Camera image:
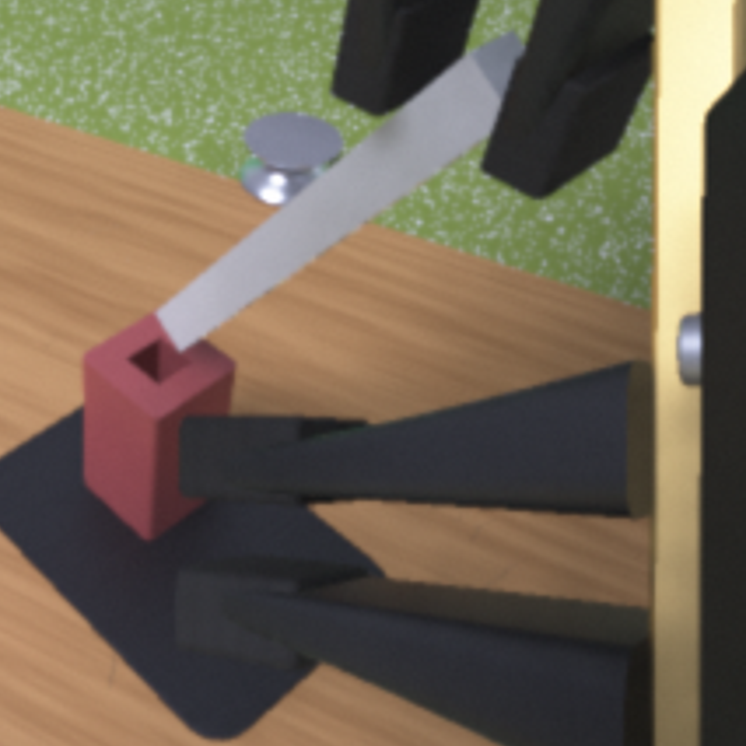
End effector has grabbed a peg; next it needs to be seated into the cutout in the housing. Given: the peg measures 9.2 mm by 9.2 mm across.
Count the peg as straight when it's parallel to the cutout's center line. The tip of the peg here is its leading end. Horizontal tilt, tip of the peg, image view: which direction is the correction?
Right
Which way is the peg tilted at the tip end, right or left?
Left
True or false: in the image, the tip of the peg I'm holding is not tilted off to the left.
False
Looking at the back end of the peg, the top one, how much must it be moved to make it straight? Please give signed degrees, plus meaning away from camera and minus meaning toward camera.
+23.4°
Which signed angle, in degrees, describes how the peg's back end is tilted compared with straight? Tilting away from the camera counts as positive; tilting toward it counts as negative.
-23.4°
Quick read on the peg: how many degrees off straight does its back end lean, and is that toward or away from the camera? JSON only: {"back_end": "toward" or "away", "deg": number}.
{"back_end": "toward", "deg": 23.4}
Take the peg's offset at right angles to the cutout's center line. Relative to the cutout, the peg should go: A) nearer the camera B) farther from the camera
A
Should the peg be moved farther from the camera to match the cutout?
No
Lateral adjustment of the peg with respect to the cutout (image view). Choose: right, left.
Left
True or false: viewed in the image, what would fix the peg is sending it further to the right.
False
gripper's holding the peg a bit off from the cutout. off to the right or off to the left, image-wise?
to the right
